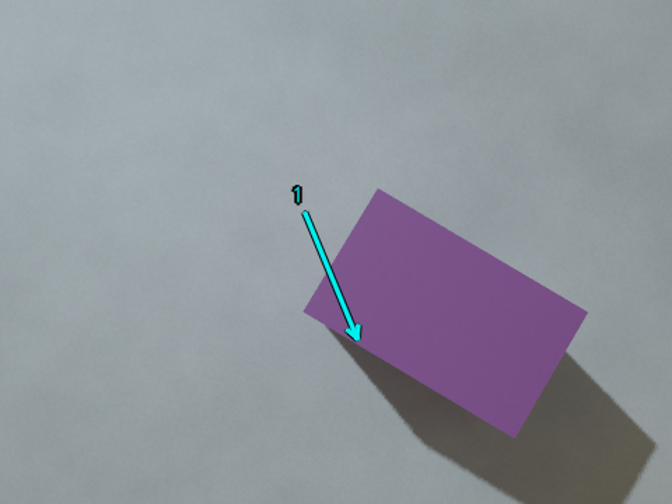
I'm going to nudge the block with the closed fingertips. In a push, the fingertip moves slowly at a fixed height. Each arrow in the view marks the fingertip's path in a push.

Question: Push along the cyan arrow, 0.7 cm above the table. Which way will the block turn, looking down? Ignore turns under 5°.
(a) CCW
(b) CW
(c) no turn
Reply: a

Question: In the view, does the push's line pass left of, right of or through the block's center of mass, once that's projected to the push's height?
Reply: Left of it

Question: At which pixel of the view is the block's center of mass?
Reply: (437, 318)

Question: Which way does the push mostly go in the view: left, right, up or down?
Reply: down

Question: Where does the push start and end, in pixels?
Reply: From (305, 213) to (357, 338)
